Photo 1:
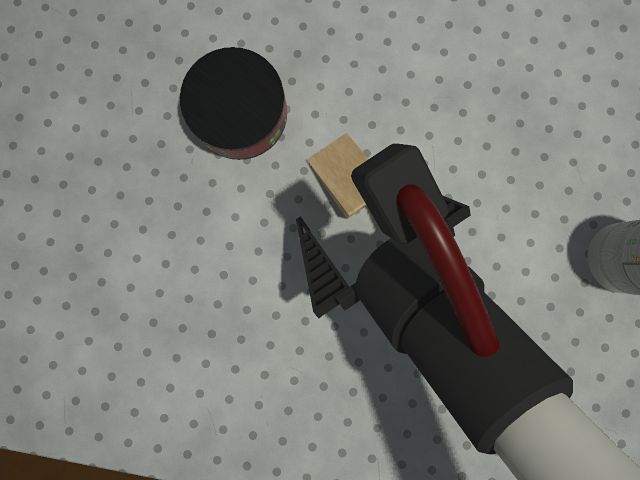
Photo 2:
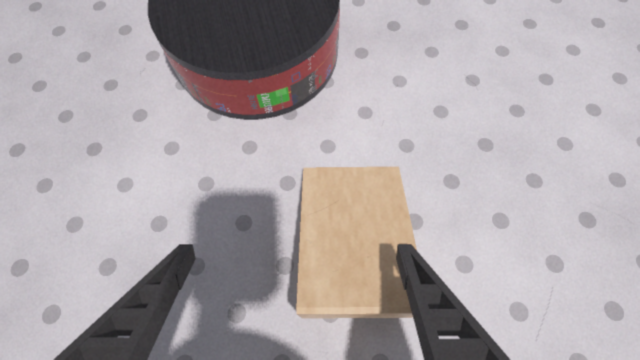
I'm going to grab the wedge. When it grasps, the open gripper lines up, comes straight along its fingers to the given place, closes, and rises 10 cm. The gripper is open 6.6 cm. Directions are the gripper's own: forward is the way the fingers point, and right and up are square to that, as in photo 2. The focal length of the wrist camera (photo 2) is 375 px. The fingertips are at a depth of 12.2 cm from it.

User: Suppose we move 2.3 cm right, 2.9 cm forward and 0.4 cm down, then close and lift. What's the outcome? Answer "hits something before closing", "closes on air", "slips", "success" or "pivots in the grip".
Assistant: success

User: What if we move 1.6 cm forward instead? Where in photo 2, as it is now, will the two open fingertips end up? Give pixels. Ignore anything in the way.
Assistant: (208, 224) and (388, 224)
